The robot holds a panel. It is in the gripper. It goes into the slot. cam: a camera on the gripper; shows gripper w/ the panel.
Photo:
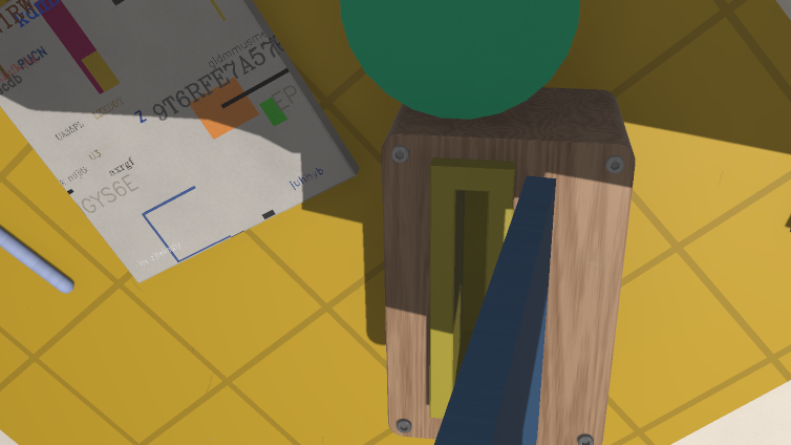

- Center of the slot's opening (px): (468, 304)
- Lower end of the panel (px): (532, 313)
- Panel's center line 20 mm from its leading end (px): (521, 363)
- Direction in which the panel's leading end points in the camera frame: [0.23, -0.34, 0.91]
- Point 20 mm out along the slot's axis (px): (463, 346)
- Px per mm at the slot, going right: 3.5
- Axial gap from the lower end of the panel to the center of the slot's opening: 33.8 mm
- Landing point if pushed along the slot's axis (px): (532, 243)
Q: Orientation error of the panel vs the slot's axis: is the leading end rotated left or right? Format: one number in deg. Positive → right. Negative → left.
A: 7
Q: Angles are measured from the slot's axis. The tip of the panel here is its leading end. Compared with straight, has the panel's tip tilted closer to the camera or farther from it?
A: Farther from the camera.
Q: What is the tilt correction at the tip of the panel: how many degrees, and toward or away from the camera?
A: 2° toward the camera
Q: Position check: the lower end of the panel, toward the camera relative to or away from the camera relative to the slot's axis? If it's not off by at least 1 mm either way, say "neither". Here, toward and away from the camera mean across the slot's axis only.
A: Toward
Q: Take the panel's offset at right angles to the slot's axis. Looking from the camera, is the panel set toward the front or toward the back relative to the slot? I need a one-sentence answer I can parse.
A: It is set toward the front.
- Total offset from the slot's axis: 27.2 mm
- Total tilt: 7°
